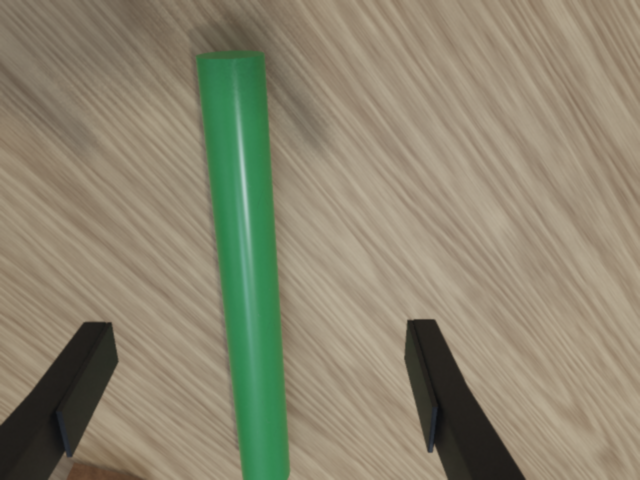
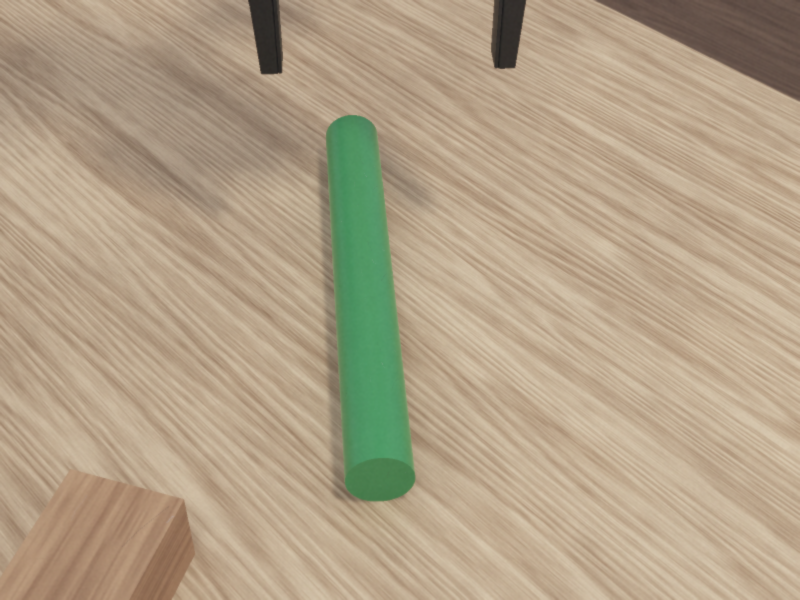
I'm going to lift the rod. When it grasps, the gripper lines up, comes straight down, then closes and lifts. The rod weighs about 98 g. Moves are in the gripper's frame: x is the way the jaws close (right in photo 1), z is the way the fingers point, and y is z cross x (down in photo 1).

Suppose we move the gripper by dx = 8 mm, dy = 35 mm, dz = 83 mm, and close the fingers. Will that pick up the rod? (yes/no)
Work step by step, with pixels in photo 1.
Open fingertips: (201, 298) and (388, 297)
Their height above the table: 15 mm
Way in: clear.
The fingers overlap it by 11 mm from their tips.
Width at the pads: 24 mm
Once gripped, the pads press on it about 10° from head-on.
Weight: about 98 g
Center of mass: (251, 298), 2 mm horizontally from the middle of where it's gripped
The pads can hold that.
Answer: yes

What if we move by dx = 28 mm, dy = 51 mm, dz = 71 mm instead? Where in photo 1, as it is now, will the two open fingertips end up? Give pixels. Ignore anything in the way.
(245, 345) and (435, 343)

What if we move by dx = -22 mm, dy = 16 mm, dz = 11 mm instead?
(62, 364) and (327, 361)
